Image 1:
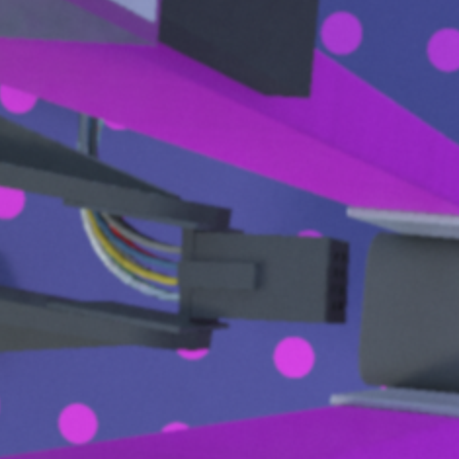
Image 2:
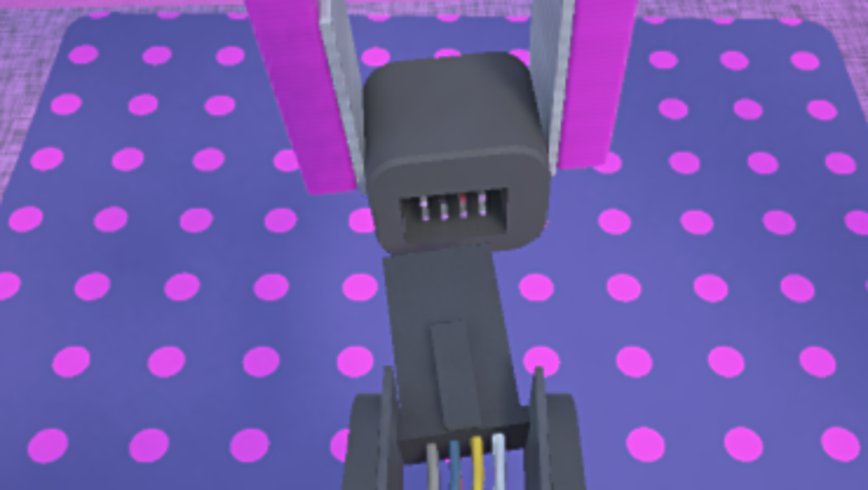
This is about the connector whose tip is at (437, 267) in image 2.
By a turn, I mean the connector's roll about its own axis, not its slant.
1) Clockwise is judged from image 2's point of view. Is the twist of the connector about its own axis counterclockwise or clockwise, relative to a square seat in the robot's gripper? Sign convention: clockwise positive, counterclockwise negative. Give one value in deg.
-2
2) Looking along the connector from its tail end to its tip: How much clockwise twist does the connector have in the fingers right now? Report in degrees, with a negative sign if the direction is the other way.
-2
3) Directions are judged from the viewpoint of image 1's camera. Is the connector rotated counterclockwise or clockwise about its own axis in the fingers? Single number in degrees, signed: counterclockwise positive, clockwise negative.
-2
